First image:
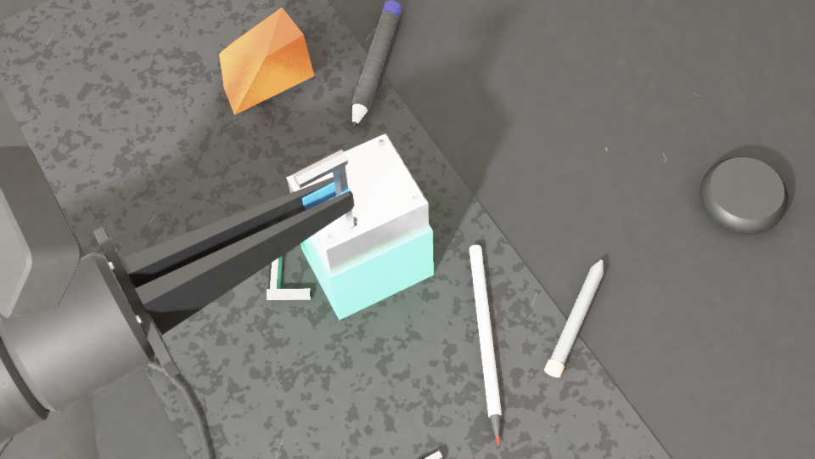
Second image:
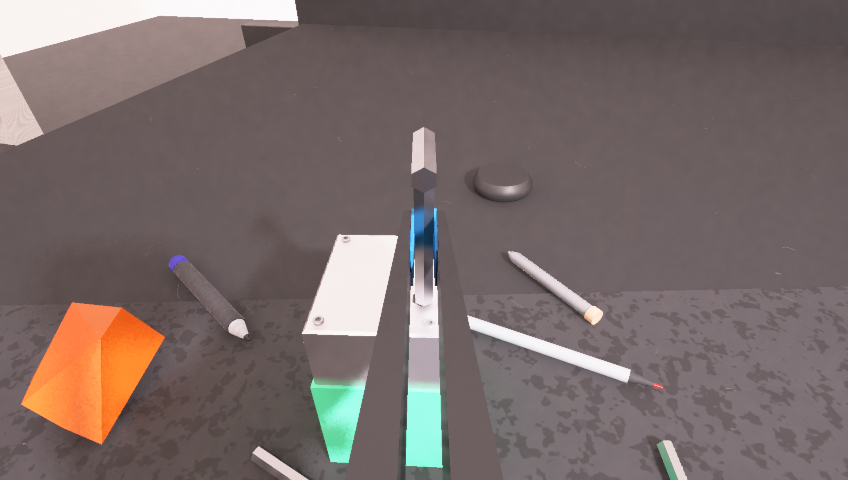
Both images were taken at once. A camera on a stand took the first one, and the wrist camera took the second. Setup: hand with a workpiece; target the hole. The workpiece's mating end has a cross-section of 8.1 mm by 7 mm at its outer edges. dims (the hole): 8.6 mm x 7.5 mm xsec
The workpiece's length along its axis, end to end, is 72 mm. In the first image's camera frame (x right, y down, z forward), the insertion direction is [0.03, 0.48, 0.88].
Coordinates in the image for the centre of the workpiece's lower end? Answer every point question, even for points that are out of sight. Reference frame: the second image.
(424, 300)
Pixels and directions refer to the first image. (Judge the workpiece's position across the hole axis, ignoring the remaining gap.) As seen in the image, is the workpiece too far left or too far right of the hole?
Too far left
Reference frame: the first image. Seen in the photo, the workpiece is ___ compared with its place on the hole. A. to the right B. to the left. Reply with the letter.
B
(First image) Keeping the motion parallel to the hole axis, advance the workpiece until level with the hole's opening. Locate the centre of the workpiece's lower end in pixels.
(347, 224)
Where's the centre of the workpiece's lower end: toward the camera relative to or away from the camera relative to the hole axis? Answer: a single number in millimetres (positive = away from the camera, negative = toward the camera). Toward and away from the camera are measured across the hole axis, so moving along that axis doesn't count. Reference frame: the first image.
-1.4
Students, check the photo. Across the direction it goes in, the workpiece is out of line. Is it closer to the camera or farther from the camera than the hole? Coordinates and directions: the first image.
Closer
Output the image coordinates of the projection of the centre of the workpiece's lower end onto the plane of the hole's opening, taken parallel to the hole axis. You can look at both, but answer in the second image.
(424, 302)
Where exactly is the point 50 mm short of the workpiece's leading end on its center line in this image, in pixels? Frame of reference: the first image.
(340, 178)
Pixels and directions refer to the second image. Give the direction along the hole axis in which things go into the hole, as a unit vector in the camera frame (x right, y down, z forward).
[0.02, 0.81, 0.59]
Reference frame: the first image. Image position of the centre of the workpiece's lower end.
(347, 223)
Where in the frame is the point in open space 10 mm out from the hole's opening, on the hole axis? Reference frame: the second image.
(421, 280)
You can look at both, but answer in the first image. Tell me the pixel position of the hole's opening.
(350, 221)
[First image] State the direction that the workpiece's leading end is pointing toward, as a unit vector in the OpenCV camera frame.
[0.02, 0.46, 0.89]
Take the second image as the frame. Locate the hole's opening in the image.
(422, 298)
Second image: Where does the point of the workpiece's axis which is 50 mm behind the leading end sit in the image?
(424, 193)
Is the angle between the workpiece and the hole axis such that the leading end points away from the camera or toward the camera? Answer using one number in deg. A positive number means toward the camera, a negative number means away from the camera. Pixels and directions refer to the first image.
-1
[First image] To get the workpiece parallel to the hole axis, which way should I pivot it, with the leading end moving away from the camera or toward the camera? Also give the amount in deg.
toward, 1 degree
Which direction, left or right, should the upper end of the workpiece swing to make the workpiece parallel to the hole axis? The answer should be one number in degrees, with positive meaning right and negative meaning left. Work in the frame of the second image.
-1
